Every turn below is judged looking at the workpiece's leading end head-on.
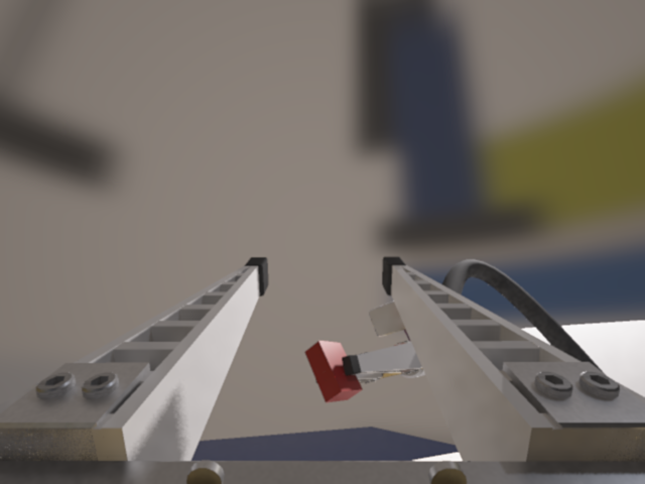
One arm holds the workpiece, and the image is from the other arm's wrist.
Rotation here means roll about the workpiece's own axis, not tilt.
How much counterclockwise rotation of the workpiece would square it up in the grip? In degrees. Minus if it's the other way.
-17.7
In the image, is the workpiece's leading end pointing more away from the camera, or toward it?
toward
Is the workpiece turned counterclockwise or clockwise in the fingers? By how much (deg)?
17.7° counterclockwise
